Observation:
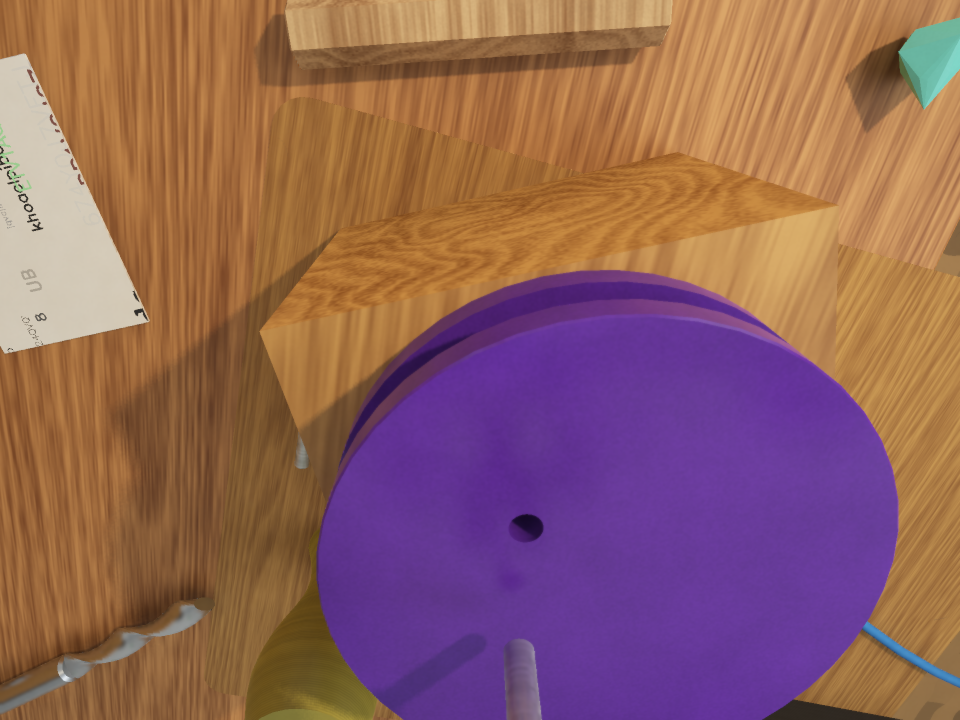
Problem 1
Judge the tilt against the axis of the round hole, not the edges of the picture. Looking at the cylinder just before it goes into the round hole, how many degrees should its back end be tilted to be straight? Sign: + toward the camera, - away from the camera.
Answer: -4°
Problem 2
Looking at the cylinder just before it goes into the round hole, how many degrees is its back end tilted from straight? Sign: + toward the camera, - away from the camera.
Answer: +4°
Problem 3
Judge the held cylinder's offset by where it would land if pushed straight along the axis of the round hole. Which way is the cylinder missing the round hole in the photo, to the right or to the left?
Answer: It's missing it to the left.
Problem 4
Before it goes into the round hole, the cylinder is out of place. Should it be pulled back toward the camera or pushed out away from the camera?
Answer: Pulled back
